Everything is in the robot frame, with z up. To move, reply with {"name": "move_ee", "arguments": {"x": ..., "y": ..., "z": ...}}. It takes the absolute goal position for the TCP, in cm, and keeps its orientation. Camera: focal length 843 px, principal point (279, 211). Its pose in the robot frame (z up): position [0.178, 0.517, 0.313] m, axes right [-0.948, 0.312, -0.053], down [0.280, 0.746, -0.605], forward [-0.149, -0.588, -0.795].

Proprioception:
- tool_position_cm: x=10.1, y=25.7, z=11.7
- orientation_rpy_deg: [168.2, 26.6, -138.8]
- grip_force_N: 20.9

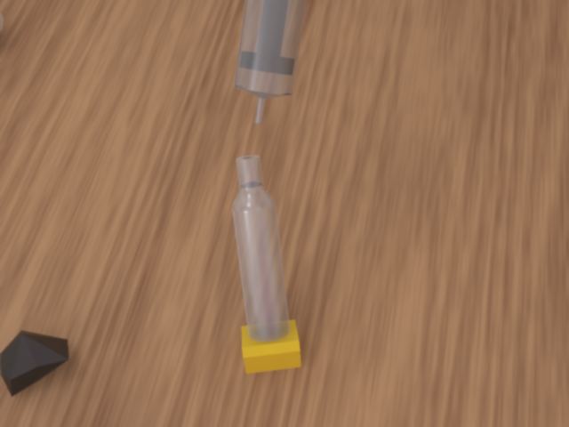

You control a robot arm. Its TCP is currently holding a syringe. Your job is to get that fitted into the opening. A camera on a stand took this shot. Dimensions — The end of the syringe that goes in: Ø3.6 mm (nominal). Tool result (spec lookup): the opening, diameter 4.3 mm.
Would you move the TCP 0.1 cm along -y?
{"name": "move_ee", "arguments": {"x": 10.1, "y": 25.6, "z": 11.7}}

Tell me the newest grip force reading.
20.9 N
